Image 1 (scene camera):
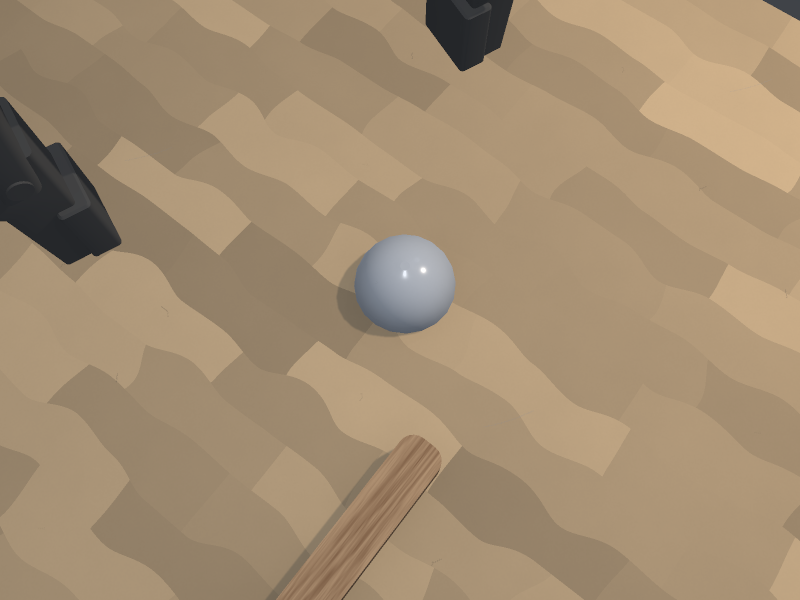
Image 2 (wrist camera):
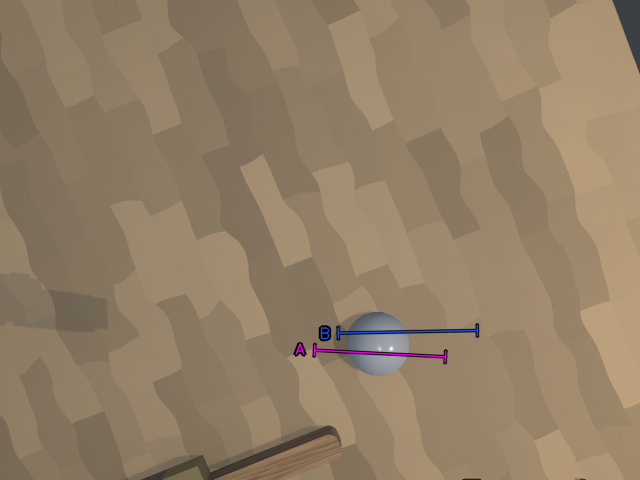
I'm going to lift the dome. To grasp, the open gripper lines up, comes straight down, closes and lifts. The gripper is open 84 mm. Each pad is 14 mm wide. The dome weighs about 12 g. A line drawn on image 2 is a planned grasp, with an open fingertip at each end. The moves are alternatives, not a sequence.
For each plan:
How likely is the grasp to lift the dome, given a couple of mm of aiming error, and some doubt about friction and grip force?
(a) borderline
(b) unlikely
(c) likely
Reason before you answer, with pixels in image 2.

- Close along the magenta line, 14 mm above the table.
Open fingertips: (314, 350) and (445, 356)
Way in: clear.
The fingers overlap it by 8 mm from their tips.
They meet a corner or a slope.
That's too steep for friction to hold.
Answer: b

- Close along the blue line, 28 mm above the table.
Open fingertips: (338, 333) and (477, 330)
Way in: clear.
Between the pads: nothing. They close 9 mm short of it.
Answer: b
